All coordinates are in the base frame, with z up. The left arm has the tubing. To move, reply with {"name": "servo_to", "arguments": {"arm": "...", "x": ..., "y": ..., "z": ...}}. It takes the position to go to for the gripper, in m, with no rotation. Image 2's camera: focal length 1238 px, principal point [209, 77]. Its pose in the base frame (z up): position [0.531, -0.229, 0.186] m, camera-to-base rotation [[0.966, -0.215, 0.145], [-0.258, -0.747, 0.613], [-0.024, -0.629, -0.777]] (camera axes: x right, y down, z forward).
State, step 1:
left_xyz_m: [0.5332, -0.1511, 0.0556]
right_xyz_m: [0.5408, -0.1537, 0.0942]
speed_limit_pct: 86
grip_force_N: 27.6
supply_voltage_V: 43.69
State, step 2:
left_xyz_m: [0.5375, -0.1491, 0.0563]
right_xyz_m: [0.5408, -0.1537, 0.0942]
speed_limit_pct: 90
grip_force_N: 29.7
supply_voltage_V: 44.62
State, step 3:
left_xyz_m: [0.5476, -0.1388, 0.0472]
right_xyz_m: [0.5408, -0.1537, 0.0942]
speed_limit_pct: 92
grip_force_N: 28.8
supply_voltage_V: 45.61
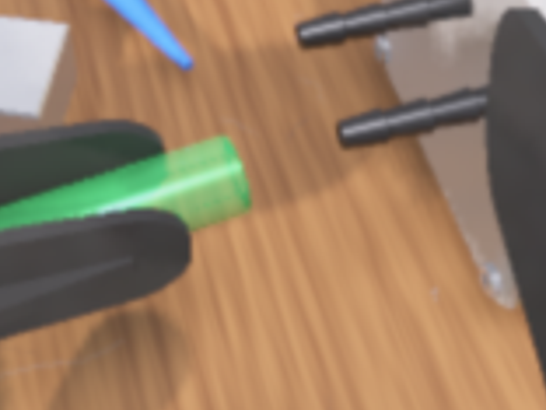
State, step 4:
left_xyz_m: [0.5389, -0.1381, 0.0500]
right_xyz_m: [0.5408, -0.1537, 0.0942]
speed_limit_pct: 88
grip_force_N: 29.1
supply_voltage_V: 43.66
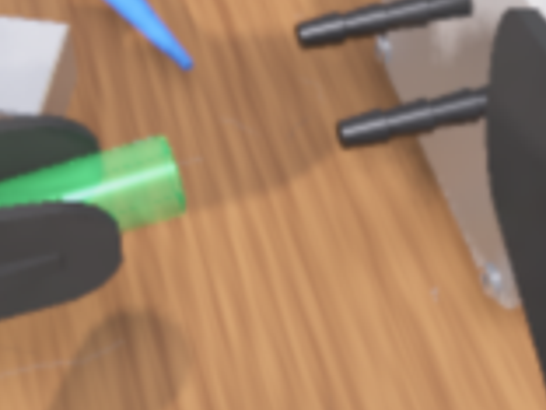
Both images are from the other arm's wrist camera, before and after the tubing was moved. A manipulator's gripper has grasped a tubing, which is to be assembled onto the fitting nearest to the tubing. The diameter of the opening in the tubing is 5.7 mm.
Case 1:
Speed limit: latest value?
88%
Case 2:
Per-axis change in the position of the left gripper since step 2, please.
[0.0014, 0.0110, -0.0063]
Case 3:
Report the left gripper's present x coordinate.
0.5389 m
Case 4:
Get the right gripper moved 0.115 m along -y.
{"name": "servo_to", "arguments": {"arm": "right", "x": 0.5408, "y": -0.2687, "z": 0.0942}}
